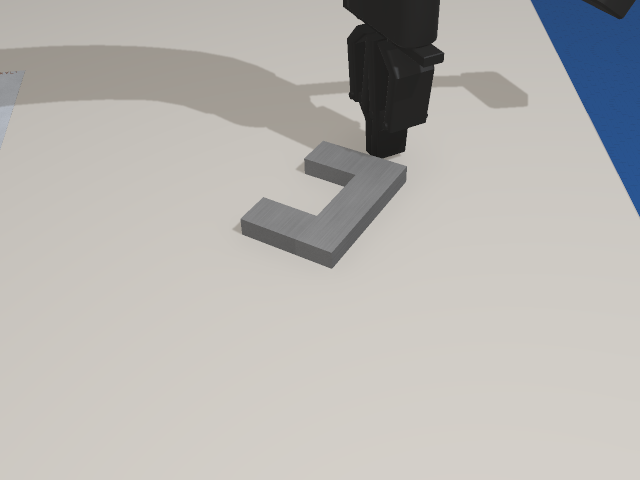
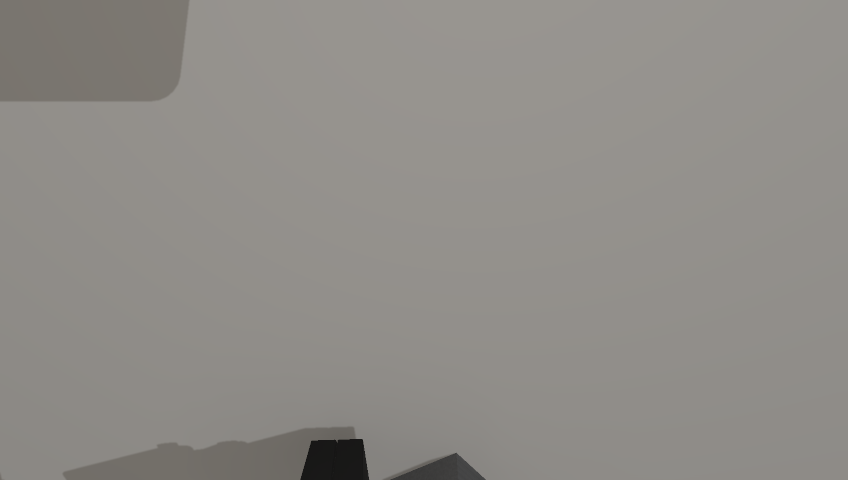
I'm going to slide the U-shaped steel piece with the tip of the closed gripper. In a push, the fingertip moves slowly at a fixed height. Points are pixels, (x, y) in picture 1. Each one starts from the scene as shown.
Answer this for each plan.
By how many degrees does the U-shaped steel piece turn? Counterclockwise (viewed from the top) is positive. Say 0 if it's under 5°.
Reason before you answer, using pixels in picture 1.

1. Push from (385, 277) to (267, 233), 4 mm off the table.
Center of mass: (334, 201)
Looking along the push, its line passes 41 mm left of the center of mass.
Pushing on the left turns it clockwise.
Answer: -42

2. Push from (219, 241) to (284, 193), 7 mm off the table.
Center of mass: (334, 201)
Looking along the push, its line passes 27 mm left of the center of mass.
Pushing on the left turns it clockwise.
Answer: -28

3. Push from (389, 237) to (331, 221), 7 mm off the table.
Center of mass: (334, 201)
Looking along the push, its line passes 18 mm left of the center of mass.
Pushing on the left turns it clockwise.
Answer: -24

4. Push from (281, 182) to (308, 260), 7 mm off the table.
Center of mass: (334, 201)
Looking along the push, its line passes 26 mm right of the center of mass.
Pushing on the right turns it counterclockwise.
Answer: 52

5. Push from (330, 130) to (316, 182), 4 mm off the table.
Center of mass: (334, 201)
Looking along the push, its line passes 13 mm right of the center of mass.
Pushing on the right turns it counterclockwise.
Answer: 14

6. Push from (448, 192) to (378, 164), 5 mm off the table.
Center of mass: (334, 201)
Looking along the push, its line passes 46 mm right of the center of mass.
Pushing on the right turns it counterclockwise.
Answer: 25
